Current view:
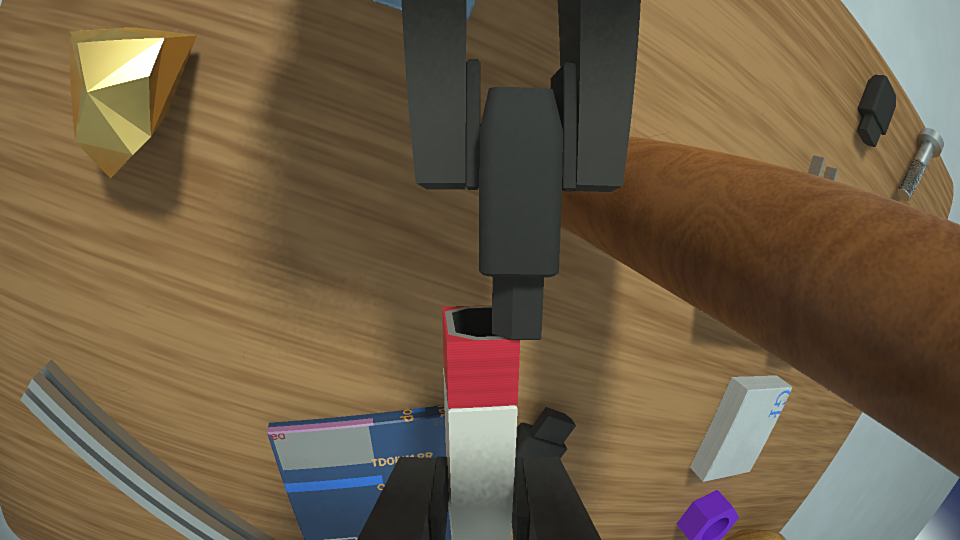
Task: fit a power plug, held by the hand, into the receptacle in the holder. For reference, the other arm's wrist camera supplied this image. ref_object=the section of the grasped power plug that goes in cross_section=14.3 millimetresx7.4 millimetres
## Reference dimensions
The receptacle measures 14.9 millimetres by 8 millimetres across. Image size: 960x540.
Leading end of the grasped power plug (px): (514, 324)
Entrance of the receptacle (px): (477, 321)
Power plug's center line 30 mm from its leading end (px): (518, 137)
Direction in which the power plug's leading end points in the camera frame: [0.00, 0.97, 0.24]
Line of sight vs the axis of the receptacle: 71°
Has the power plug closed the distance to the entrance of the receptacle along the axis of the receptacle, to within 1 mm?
Yes
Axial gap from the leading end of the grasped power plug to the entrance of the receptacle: 0.2 mm
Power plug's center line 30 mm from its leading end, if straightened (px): (517, 137)
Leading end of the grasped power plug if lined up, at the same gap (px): (477, 320)
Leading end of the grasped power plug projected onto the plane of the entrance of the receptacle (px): (514, 325)
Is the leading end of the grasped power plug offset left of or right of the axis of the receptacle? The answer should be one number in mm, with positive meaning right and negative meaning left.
+6.2
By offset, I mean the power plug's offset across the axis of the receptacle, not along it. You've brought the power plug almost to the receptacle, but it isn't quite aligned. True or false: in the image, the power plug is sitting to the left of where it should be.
False
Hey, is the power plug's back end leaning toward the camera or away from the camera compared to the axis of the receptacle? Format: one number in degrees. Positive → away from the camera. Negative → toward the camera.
-1
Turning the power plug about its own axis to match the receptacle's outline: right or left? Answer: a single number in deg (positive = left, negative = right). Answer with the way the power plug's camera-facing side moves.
-8
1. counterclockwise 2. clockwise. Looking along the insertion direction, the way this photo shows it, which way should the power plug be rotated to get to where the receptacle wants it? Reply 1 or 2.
1
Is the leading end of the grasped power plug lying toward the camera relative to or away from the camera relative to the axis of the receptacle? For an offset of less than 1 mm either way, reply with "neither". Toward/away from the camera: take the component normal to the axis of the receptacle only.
Toward
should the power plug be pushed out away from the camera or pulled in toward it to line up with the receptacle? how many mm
pushed out away from the camera, 1.8 mm
